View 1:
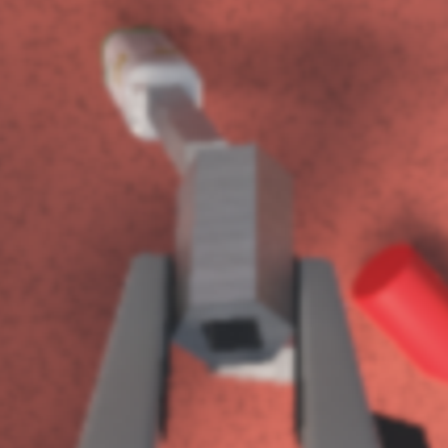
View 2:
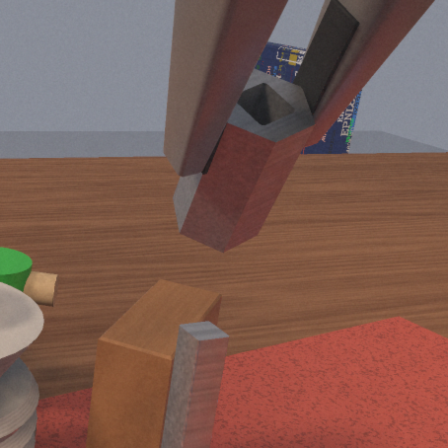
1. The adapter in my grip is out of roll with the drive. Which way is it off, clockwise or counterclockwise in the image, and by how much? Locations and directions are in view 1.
Counterclockwise, by 13°.
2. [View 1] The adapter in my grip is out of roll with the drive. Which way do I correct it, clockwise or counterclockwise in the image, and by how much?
Clockwise, by 13°.
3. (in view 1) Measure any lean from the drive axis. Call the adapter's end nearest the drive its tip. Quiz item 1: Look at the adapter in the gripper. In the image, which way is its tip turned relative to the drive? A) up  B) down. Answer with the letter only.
A
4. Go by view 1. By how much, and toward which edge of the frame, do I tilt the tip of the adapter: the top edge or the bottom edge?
31° toward the bottom edge
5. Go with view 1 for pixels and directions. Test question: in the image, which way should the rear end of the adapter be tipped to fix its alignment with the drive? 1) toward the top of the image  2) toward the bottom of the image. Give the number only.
1
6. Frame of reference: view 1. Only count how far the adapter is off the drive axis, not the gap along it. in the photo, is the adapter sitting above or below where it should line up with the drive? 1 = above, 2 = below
1
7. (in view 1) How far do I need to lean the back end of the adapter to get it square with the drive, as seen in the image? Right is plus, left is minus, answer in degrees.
11°
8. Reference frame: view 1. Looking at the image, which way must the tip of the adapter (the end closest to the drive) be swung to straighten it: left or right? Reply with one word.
left
